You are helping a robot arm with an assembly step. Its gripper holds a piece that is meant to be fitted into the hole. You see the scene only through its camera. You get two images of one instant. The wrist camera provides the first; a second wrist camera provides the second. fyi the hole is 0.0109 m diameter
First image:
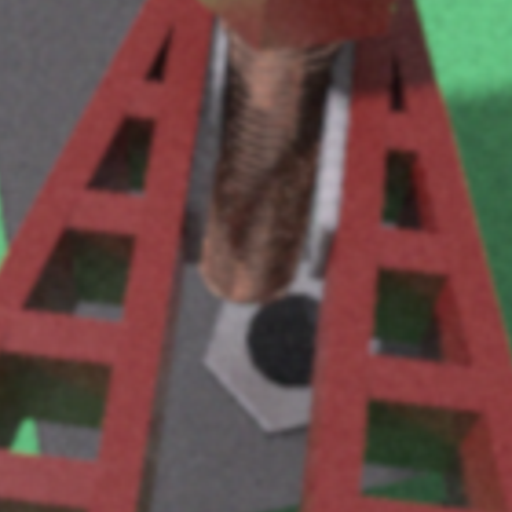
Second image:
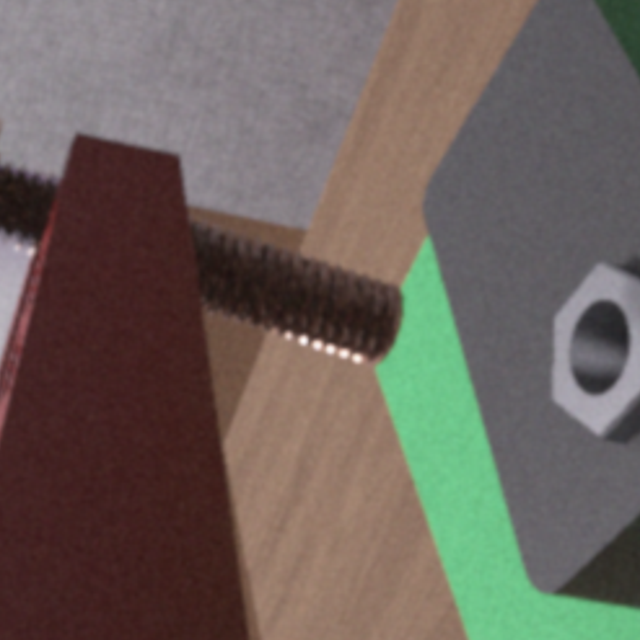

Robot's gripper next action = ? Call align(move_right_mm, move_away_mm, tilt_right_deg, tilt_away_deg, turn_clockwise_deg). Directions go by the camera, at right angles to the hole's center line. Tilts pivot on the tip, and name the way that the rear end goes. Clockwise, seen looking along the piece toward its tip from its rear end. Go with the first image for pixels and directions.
align(5.9, 0.0, -1, -7, 0)
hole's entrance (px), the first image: (295, 340)
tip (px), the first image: (248, 261)
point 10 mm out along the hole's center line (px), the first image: (301, 311)
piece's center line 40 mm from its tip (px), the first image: (285, 18)
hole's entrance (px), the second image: (598, 347)
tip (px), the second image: (385, 326)
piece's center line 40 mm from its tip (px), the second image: (47, 214)
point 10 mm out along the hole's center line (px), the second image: (514, 330)
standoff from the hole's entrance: 22.3 mm
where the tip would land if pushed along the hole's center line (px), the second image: (566, 362)
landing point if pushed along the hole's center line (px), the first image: (241, 331)
